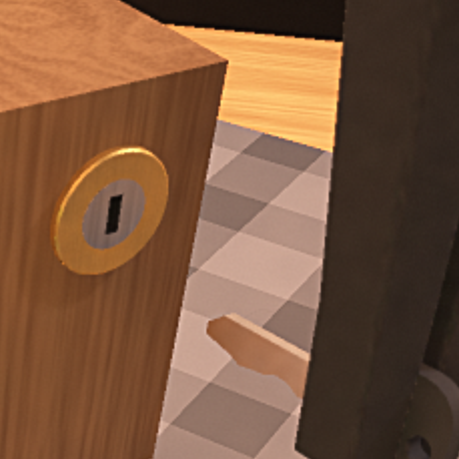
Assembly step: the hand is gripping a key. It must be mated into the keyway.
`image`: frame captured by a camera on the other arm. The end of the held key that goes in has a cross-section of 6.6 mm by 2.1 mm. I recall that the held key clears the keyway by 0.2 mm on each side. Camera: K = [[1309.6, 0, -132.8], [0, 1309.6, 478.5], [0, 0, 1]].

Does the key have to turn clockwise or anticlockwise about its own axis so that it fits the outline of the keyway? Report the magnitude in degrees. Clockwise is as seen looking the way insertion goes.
Anticlockwise, 6 degrees
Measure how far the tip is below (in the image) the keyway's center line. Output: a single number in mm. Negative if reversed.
4.6
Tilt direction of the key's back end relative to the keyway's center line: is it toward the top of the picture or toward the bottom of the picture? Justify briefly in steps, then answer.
Tip at x=212, y=325
30 mm back along its center line: x=359, y=409
If it were straight, that would be at x=346, y=429
The difference has a component of 24.2 px toward the top of the picture
At about 7.27 px/mm, that's 24.2 / 7.27 = 3.3 mm
Its back end leans asin(3.3 / 30) = 6° that way, so its tip points toward the bottom of the picture
Answer: Up
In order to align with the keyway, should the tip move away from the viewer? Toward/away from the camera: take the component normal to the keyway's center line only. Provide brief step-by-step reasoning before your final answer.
Tip at x=212, y=325, keyway at x=113, y=214
Gap along the axis ≈ 23.9 mm
Pushed straight in, it lands at x=122, y=256
Its miss has a component of 32.5 px away from the viewer
Scale that way ≈ 3.99 px/mm
Offset = 32.5 / 3.99 = 8.1 mm
Answer: No
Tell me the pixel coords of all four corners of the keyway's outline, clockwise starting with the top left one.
x=110, y=197, x=122, y=193, x=117, y=231, x=104, y=235
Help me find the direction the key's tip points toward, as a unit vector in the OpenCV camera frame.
[-0.51, -0.48, 0.71]
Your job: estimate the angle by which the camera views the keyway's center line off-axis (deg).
47 degrees
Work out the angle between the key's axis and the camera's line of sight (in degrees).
52 degrees
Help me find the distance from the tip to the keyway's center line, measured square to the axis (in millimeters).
9.4 mm
